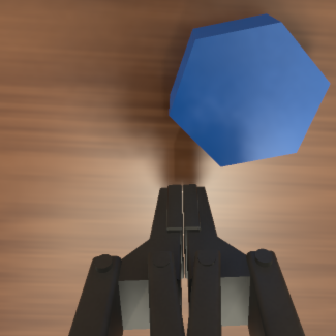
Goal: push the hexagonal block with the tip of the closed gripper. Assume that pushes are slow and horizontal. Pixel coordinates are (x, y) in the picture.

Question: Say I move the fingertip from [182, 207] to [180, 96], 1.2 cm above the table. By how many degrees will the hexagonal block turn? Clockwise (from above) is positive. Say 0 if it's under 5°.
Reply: 30
